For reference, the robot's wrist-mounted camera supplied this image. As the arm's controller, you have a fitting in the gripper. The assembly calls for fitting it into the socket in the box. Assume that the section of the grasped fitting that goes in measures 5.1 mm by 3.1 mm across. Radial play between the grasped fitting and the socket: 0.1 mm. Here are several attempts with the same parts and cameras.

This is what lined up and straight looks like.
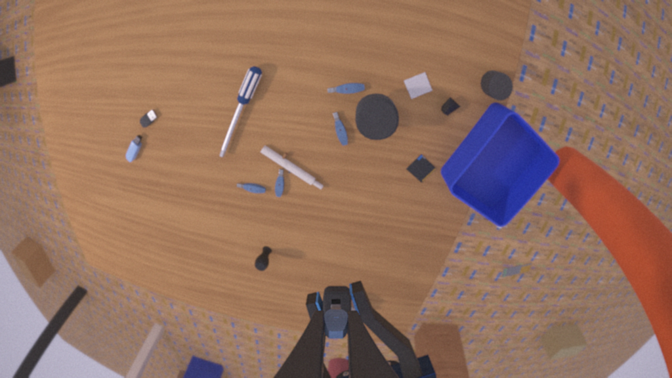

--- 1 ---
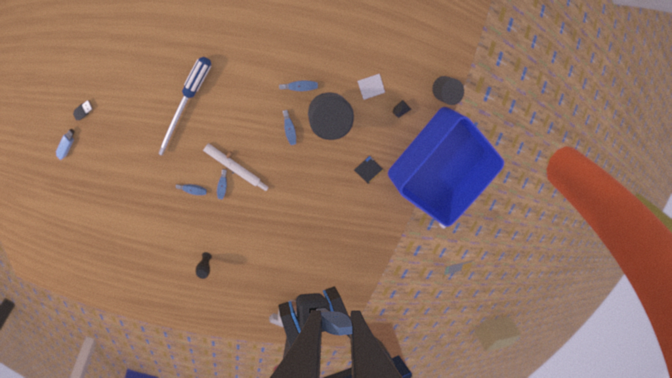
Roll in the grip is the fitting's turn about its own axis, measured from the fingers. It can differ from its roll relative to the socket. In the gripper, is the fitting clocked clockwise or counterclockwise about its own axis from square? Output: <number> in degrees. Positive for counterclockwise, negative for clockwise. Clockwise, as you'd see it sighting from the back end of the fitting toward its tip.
+1

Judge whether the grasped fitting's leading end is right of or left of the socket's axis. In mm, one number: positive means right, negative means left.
+4

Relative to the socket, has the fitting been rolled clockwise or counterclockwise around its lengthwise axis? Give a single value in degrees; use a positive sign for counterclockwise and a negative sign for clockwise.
-2

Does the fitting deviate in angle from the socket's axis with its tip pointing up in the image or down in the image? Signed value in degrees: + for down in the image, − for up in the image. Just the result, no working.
+5

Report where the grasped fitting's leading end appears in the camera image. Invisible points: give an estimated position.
(320, 311)

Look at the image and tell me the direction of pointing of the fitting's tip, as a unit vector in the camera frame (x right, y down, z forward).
[-0.30, 0.19, 0.93]

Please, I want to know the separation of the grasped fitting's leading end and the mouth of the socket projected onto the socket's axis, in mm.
0 mm

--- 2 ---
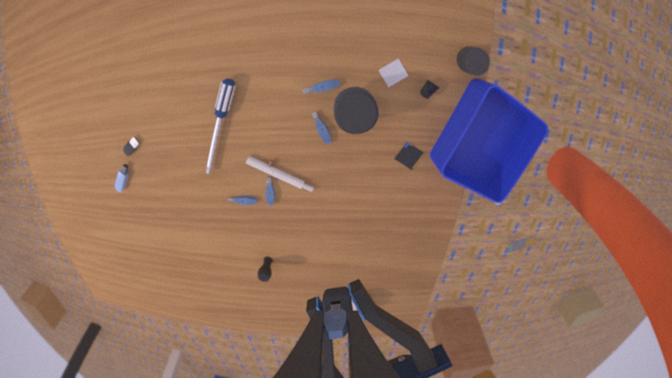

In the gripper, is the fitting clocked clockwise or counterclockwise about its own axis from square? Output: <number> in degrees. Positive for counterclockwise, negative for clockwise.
+8

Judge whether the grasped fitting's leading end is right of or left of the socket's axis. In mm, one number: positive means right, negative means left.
0

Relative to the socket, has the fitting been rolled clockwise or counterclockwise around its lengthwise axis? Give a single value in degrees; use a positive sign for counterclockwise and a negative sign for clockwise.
0

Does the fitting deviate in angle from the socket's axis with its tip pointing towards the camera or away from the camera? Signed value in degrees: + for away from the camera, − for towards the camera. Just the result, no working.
0

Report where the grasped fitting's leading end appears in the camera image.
(335, 306)

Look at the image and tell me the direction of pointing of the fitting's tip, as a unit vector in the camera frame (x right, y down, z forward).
[0.00, 0.11, 0.99]

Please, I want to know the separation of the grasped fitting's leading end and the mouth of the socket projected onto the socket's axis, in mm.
6 mm

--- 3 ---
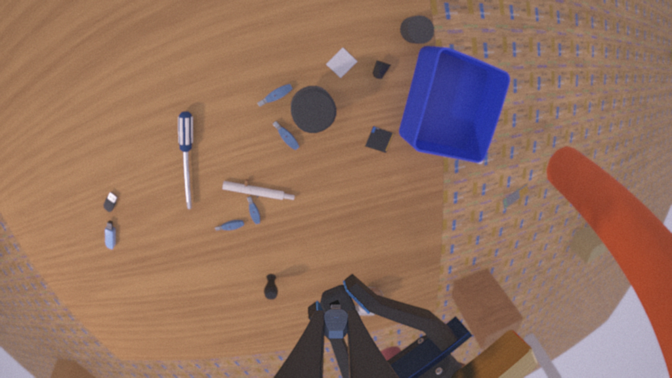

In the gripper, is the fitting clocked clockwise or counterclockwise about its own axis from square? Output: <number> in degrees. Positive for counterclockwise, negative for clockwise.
0

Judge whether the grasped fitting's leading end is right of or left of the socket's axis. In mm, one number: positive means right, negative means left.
+1

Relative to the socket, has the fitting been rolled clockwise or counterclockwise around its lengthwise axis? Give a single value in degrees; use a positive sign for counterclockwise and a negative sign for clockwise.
-23

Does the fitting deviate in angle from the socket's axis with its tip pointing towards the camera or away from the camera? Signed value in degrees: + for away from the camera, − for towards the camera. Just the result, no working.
0

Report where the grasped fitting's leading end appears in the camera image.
(336, 307)

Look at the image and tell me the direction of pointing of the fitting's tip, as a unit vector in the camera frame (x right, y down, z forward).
[0.00, 0.11, 0.99]

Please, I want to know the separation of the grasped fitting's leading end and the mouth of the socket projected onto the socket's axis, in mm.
3 mm

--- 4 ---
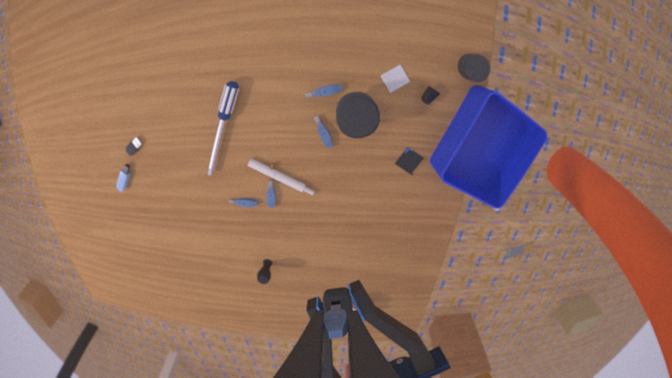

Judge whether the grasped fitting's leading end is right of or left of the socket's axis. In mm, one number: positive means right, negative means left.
0

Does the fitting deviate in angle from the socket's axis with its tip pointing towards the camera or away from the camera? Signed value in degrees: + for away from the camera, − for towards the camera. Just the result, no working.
0

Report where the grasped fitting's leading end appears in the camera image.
(335, 307)

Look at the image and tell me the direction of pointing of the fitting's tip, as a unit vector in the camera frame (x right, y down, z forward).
[0.00, 0.12, 0.99]

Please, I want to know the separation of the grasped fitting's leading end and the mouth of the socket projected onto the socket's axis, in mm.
8 mm

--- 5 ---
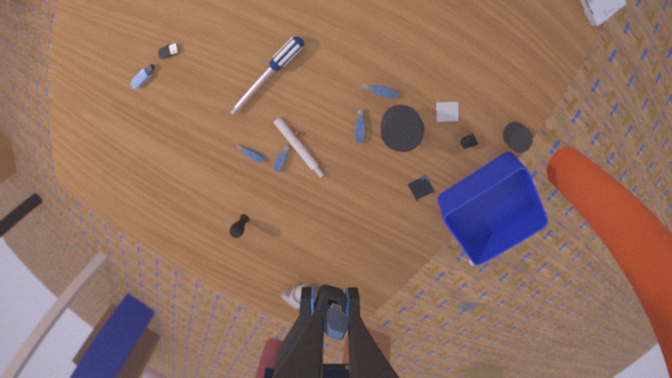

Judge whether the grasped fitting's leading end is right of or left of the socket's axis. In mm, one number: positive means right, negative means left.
+1

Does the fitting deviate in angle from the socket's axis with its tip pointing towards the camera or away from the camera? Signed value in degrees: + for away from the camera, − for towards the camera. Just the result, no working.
+6

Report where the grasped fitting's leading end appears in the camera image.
(335, 306)

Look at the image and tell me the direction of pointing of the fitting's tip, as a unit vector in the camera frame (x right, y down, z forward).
[0.00, 0.11, 0.99]

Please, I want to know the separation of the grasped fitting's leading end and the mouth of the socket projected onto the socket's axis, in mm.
12 mm
